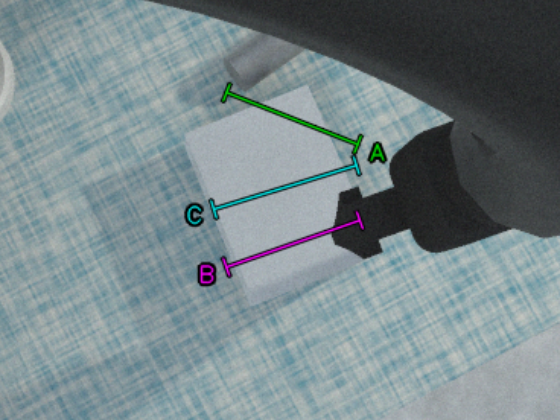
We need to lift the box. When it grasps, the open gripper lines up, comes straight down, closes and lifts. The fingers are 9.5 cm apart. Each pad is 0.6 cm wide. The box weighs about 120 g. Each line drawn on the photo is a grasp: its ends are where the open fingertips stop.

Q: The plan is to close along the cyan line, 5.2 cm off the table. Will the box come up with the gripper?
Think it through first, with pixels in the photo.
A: Open fingertips: (213, 209) and (356, 165)
Way in: clear.
Between the pads: nothing. They close 0.3 cm short of it.
Answer: No
